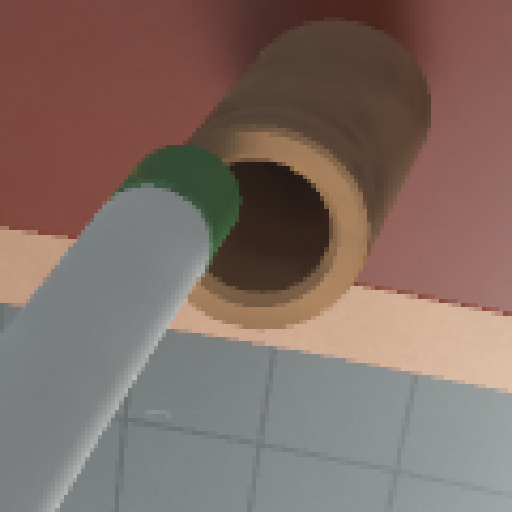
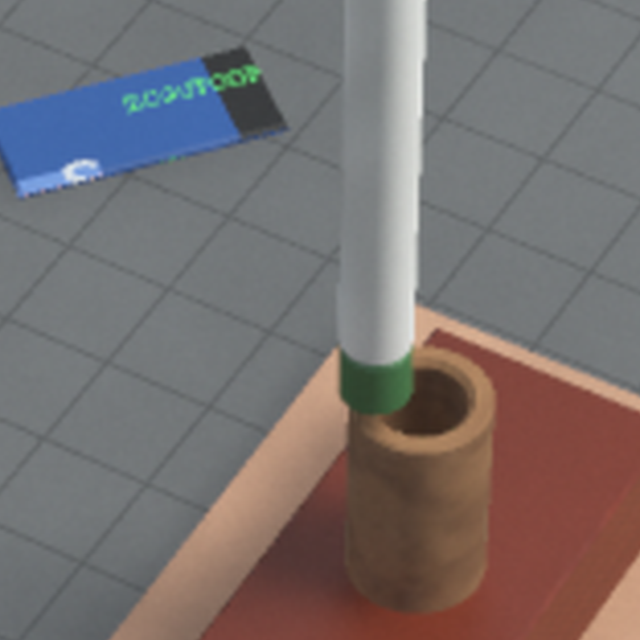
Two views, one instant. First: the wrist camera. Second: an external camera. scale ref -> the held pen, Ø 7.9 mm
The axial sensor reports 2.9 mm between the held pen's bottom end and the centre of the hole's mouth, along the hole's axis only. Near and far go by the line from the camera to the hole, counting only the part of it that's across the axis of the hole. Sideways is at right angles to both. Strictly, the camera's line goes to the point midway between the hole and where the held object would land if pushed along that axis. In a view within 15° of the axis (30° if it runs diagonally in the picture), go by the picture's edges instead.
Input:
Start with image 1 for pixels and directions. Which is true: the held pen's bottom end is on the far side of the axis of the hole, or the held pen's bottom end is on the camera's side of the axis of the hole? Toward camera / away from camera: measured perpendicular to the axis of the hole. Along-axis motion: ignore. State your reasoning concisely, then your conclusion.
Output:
Image 1: leading end at (187, 193), hole at (255, 231)
Image 2: leading end at (374, 394), hole at (421, 397)
Let g be the gap along the axis, d the offset away from image 1's camera, and s the offset to the right in image 1
s ≈ -5.5 mm
In image 1 it looks 0.0 mm out along the axis: 0.44 g + 0.9 d + 0.04 s = 0.0
In image 2 it looks 0.1 mm out along the axis: 0.68 g - 0.57 d + 0.45 s = 0.1
Solving: g = 2.8 mm, d = -1.1 mm
So: camera's side
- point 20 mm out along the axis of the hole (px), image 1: (178, 356)
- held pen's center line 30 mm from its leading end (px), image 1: (42, 396)
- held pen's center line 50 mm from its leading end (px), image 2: (383, 48)
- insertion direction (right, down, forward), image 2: [0.00, 0.63, 0.78]
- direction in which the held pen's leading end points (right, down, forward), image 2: [0.00, 0.63, 0.78]
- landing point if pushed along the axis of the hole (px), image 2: (374, 413)
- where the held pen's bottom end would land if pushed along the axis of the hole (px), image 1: (198, 178)
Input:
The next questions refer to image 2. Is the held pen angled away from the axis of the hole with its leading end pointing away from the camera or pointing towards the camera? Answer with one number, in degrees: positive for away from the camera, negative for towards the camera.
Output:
0
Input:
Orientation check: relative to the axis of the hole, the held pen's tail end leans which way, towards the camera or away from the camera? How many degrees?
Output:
0°
